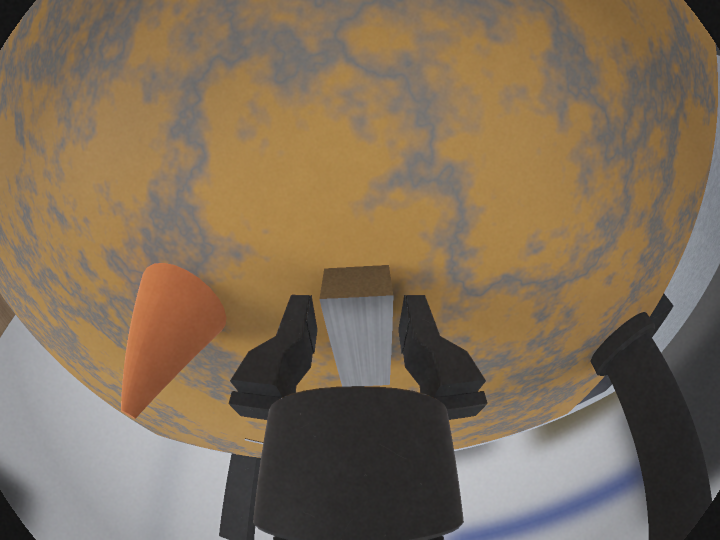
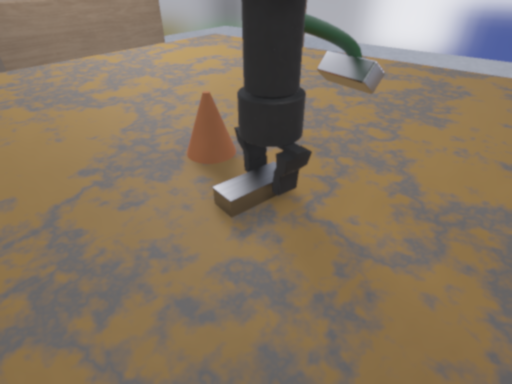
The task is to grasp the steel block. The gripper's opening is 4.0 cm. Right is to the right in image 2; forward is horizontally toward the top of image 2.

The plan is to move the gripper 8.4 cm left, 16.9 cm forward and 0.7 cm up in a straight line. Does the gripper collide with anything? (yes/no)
yes
